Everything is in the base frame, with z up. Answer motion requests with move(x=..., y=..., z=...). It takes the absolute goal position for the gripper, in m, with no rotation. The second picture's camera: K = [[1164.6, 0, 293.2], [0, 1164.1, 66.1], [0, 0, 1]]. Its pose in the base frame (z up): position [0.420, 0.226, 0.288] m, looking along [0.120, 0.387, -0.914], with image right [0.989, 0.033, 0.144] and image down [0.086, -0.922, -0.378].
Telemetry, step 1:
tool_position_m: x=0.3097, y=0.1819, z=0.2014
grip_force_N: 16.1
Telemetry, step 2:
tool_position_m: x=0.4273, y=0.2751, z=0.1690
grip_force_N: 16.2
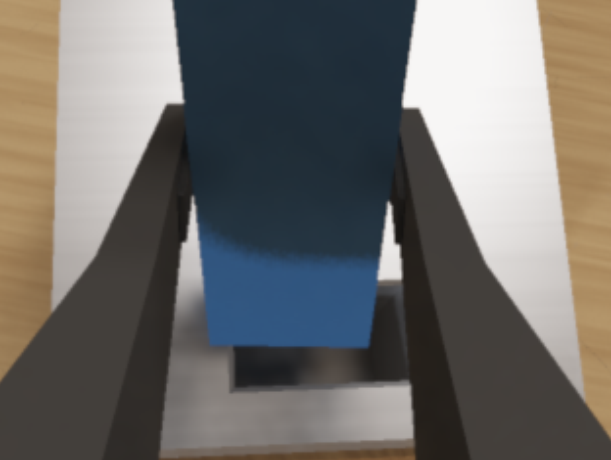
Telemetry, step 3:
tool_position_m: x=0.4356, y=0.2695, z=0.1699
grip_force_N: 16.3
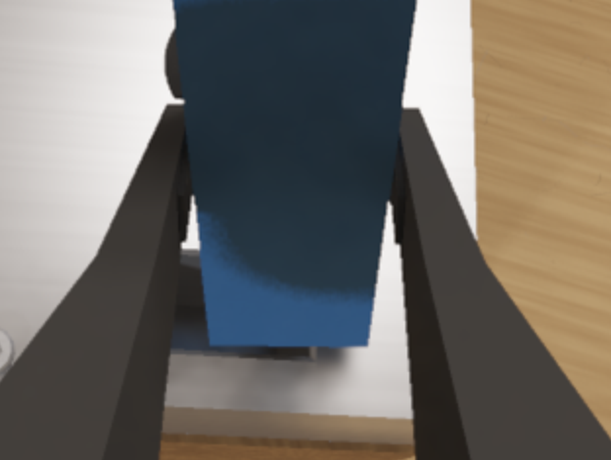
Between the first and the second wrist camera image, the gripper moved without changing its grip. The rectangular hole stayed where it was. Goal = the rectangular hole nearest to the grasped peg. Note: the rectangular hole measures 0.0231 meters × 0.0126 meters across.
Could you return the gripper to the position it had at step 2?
move(x=0.4273, y=0.2751, z=0.1690)
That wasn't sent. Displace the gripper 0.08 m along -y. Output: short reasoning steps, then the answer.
Now at x=0.4356, y=0.2695, z=0.1699
Move by x=0.0000, y=-0.0800, z=0.0000
x: 0.4356 + 0.0000 = 0.4356
y: 0.2695 - 0.0800 = 0.1895
z: 0.1699 + 0.0000 = 0.1699
So: move(x=0.4356, y=0.1895, z=0.1699)
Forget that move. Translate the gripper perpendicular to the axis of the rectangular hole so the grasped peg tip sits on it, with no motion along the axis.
move(x=0.4276, y=0.2709, z=0.1699)
